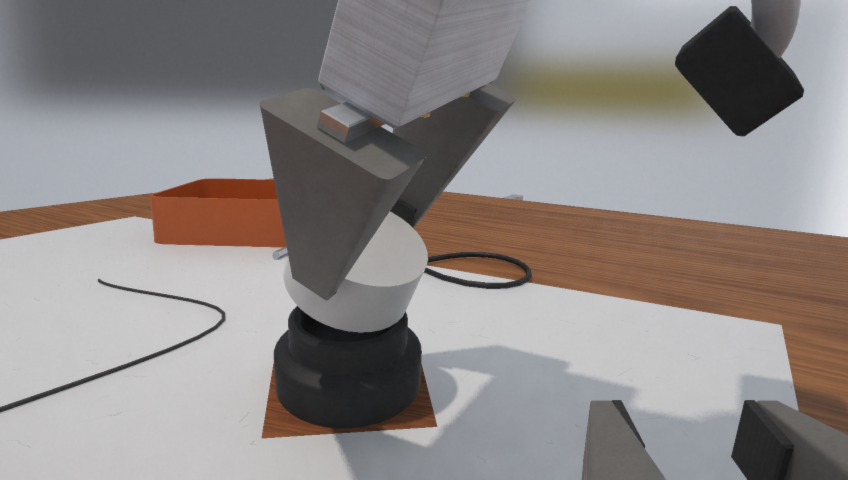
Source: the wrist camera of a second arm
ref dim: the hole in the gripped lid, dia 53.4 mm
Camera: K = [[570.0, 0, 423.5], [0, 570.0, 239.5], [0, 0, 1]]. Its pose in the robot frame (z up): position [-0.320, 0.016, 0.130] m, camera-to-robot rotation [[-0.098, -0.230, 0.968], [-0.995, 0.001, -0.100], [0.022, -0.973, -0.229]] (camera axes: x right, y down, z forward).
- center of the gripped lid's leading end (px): (347, 284)
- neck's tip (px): (348, 315)
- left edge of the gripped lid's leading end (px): (283, 272)
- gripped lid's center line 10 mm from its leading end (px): (353, 267)
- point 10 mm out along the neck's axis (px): (348, 295)
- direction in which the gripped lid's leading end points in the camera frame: [-0.33, 0.76, 0.55]
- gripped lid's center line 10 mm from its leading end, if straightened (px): (347, 264)
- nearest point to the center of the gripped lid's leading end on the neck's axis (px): (348, 290)
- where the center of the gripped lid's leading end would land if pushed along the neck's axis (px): (347, 309)
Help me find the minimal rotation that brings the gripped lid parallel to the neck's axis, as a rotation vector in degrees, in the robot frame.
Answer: [-16, 15, -2]
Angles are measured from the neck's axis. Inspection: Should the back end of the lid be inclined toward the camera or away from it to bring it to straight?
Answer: The back end should be inclined 16° away from the camera.
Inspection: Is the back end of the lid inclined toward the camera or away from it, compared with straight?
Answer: The back end is inclined 16° toward the camera.
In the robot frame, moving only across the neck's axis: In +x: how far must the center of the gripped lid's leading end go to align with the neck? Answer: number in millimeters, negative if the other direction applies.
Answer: -5.4
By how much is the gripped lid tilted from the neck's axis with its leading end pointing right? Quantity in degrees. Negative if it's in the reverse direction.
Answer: -15
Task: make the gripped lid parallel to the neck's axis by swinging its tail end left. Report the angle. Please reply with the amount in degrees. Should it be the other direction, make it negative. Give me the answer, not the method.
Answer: 15
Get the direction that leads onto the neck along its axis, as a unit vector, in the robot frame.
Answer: [0.15, 0.01, -0.99]
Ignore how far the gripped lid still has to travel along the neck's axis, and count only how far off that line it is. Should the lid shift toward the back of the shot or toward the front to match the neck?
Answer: Toward the front
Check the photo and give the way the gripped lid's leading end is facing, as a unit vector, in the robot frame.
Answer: [0.39, 0.28, -0.88]
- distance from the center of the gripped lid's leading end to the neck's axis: 5.5 mm
